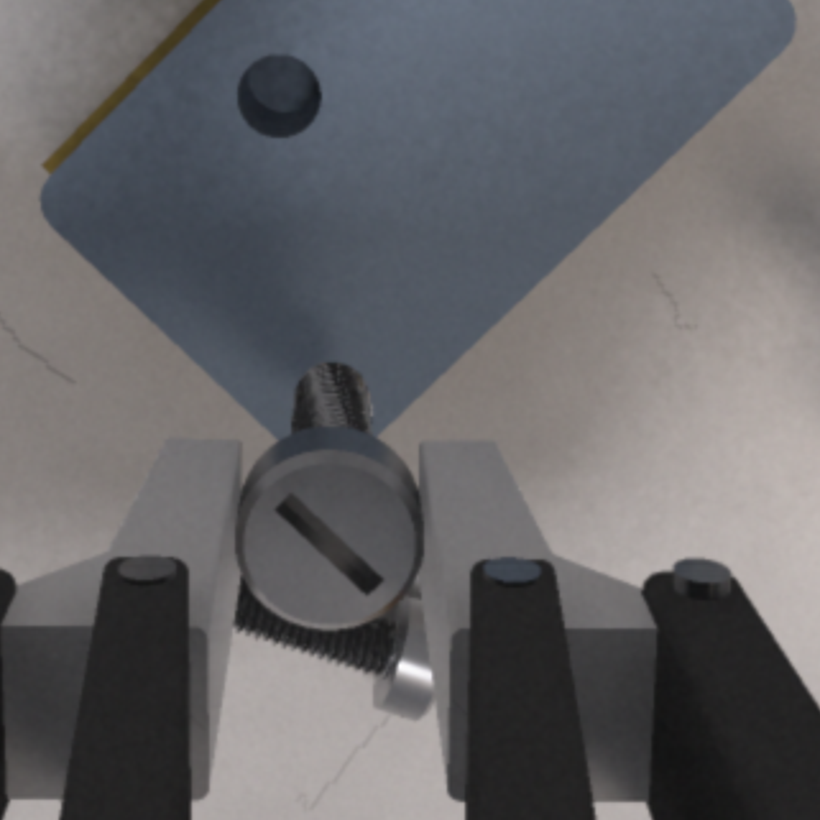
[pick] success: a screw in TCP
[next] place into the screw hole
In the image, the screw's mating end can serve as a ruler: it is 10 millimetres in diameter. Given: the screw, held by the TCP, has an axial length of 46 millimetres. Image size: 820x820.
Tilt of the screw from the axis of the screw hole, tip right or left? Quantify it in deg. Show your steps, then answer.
Tip at (332, 396)
30 mm back along its center line: (330, 485)
If it were straight, that would be at (331, 484)
The difference has a component of 1.1 px left
At about 9.18 px/mm, that's 1.1 / 9.18 = 0.1 mm
Its back end leans asin(0.1 / 30) = 0° that way
So: 0°
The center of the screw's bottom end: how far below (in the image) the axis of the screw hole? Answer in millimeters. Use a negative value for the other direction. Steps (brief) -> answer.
Tip at (332, 396), screw hole at (279, 96)
Gap along the axis ≈ 10.3 mm
Pushed straight in, it lands at (332, 372)
Its miss has a component of 275.7 px down in the image
Scale that way ≈ 7.32 px/mm
Offset = 275.7 / 7.32 = 37.7 mm
So: 37.7
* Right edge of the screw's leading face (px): (369, 396)
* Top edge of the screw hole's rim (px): (278, 54)
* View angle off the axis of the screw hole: 7°
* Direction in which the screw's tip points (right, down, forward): [0.00, -0.19, 0.98]
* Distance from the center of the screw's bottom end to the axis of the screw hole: 38.3 mm
